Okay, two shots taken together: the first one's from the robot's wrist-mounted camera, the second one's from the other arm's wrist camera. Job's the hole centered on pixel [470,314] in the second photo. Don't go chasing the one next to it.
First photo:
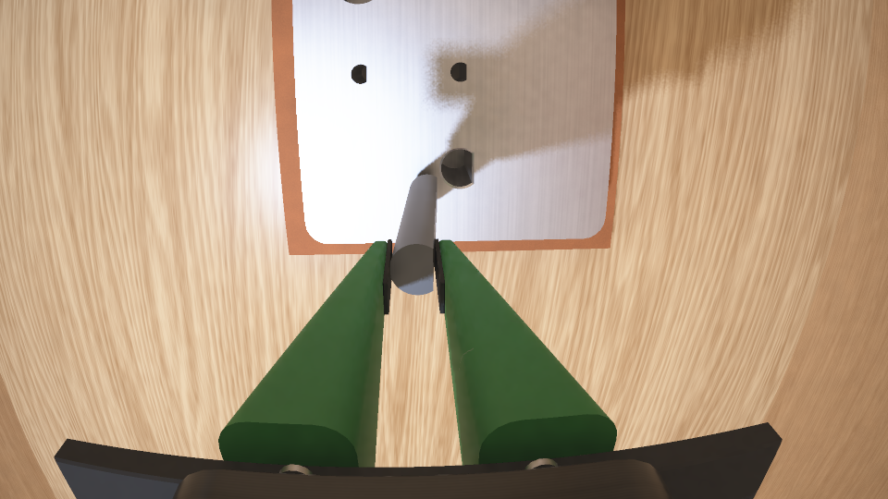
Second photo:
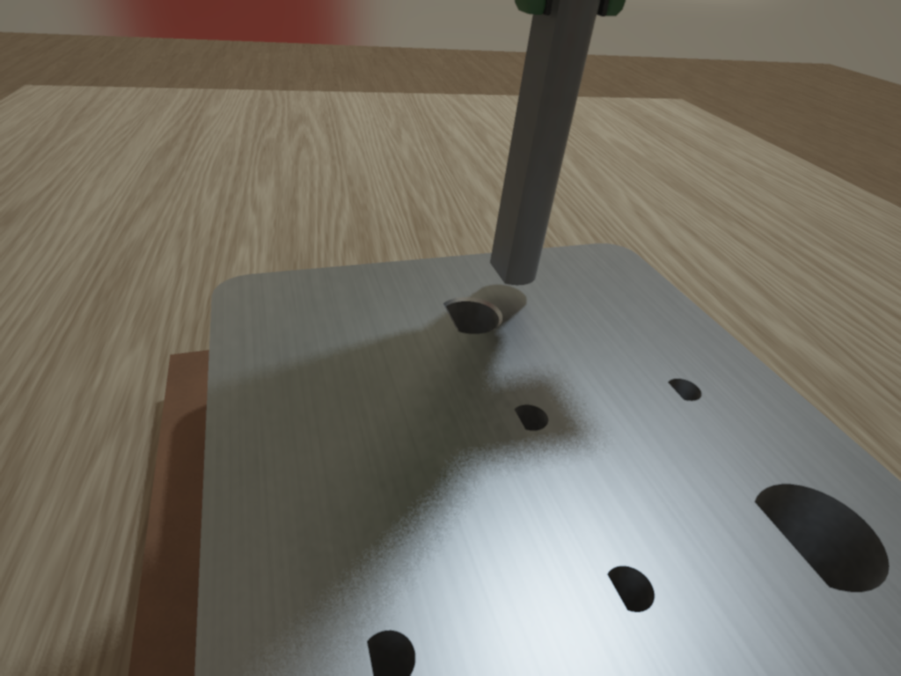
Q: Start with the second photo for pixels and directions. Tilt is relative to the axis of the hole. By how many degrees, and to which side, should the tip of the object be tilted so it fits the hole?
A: 2.3° to the right
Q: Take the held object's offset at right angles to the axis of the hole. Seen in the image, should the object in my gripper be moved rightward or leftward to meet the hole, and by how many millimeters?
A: Leftward, 12 mm
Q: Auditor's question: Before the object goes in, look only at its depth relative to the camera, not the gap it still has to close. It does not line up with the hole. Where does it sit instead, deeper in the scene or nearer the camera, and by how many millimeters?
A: Deeper in the scene, 16 mm
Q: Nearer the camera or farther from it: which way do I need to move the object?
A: Nearer the camera.
